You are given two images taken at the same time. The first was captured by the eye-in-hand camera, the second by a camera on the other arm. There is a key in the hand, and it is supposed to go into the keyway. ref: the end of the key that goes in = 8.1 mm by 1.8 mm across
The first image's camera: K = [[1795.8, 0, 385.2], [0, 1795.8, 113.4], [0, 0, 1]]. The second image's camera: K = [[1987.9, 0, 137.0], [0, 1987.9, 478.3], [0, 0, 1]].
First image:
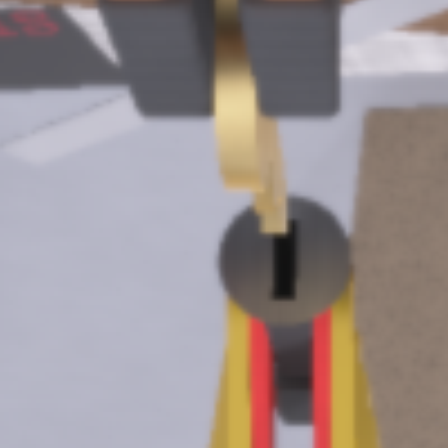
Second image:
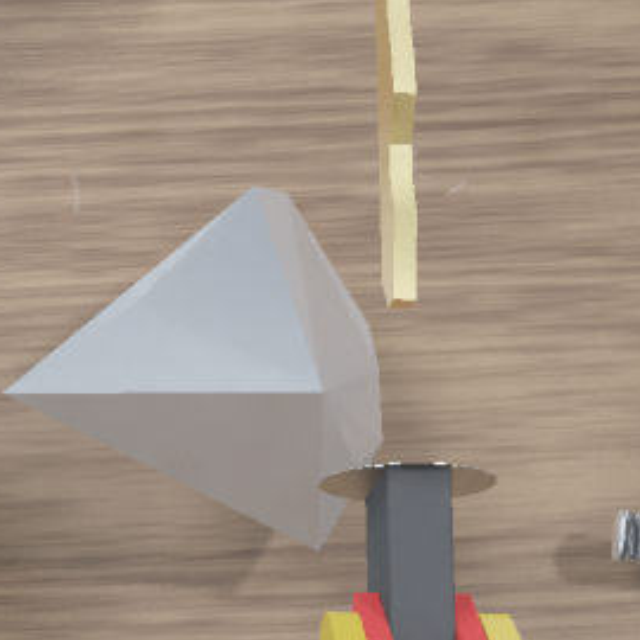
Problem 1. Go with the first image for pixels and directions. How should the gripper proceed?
It's lined up and straight, so guide it straight in.
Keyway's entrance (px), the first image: (284, 259)
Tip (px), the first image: (276, 220)
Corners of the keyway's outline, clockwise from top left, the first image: (273, 218), (297, 218), (296, 300), (271, 300)
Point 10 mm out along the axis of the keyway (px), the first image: (279, 233)
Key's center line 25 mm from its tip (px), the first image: (259, 137)
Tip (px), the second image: (401, 303)
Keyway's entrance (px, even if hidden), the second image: (406, 483)
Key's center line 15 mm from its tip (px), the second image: (397, 129)
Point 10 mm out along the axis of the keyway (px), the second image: (403, 361)
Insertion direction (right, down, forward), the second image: [0.00, 0.98, -0.22]
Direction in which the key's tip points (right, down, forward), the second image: [0.00, 0.98, -0.22]
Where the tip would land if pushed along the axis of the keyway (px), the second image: (406, 483)
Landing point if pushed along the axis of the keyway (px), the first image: (284, 259)
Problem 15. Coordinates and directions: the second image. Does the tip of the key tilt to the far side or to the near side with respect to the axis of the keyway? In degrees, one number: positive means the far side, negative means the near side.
0
